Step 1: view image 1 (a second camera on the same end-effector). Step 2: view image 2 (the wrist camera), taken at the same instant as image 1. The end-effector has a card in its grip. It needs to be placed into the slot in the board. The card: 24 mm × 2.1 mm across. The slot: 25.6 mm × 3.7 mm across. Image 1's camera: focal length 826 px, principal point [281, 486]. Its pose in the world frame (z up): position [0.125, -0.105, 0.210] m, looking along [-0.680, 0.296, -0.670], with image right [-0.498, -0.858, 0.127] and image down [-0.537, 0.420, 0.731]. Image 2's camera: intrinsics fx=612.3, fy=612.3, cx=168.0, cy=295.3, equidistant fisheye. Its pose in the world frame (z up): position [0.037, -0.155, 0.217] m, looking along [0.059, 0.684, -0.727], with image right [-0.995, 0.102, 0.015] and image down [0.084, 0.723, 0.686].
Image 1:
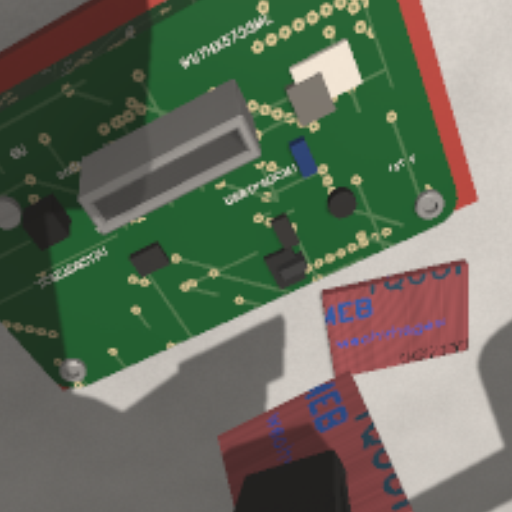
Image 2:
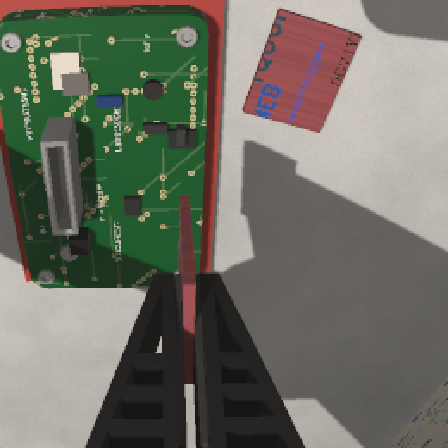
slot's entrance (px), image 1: [169, 178]
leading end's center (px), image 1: [284, 407]
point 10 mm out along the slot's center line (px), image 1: [171, 211]
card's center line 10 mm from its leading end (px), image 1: [298, 447]
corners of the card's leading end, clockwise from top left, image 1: [217, 435], [349, 369], [353, 378], [222, 443]
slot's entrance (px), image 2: [59, 191]
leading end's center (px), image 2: [183, 242]
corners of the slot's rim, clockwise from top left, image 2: [47, 149], [61, 148], [71, 230], [58, 230]
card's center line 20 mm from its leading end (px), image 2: [186, 298]
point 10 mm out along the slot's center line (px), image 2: [54, 214]
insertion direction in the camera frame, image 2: [-0.01, -0.69, 0.73]
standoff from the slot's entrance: 25.1 mm
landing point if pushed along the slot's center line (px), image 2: [180, 181]
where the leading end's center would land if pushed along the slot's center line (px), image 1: [267, 315]
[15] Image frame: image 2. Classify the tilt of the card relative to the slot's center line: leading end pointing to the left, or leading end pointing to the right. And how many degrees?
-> 1° right
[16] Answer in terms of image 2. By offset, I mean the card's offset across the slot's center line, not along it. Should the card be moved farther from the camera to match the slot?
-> Yes
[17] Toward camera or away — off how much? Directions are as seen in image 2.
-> 6.3 mm toward the camera.
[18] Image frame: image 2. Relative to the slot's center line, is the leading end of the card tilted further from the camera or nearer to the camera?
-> further
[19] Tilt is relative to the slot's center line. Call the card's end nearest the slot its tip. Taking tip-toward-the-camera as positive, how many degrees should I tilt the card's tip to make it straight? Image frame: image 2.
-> 5 degrees
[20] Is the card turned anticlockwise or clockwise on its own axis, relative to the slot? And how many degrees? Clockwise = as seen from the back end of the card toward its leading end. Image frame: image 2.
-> 0°
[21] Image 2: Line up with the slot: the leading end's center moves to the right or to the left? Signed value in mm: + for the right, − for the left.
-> -30.5
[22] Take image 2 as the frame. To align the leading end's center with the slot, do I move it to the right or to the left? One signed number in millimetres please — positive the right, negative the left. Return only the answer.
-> -30.5
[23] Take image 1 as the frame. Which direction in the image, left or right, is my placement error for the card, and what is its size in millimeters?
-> Right, 13.0 mm
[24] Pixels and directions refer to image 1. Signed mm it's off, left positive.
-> -13.0 mm
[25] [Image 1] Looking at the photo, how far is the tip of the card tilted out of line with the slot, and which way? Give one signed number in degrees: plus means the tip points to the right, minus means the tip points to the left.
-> -5°
